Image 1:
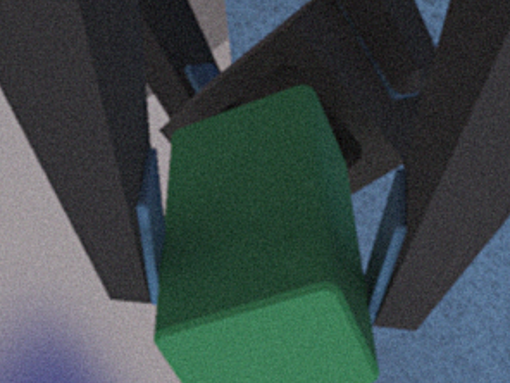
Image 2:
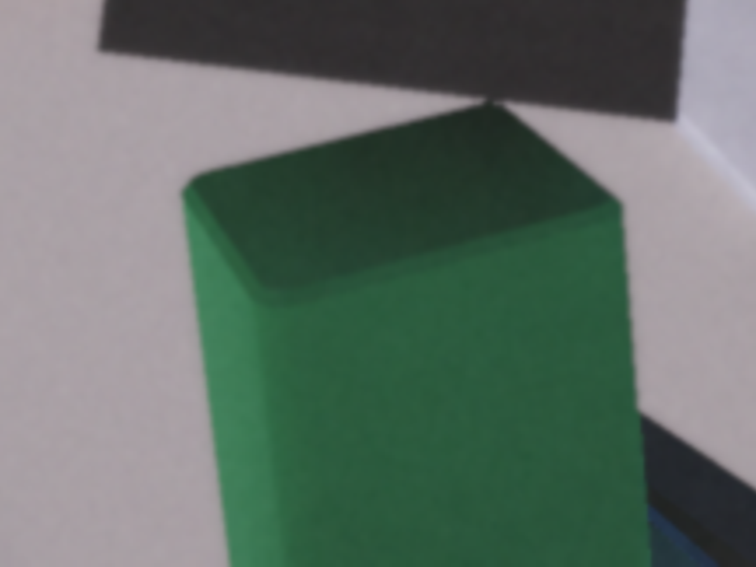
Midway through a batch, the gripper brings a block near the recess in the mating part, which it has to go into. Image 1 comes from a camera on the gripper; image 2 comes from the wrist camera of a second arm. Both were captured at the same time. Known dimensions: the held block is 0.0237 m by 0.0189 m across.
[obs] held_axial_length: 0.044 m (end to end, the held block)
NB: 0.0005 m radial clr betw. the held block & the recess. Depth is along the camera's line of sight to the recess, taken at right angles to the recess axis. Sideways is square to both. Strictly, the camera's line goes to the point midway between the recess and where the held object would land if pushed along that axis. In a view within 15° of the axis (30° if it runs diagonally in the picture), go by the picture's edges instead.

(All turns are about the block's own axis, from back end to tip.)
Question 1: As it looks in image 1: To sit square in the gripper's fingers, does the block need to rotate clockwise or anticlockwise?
clockwise
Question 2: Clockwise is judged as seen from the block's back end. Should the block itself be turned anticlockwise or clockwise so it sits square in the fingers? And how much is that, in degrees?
clockwise, 25 degrees
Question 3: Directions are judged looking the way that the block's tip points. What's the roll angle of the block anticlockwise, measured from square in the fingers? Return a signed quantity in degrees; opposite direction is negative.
25
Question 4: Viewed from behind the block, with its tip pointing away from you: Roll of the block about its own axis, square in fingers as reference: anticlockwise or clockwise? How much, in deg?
anticlockwise, 25 degrees
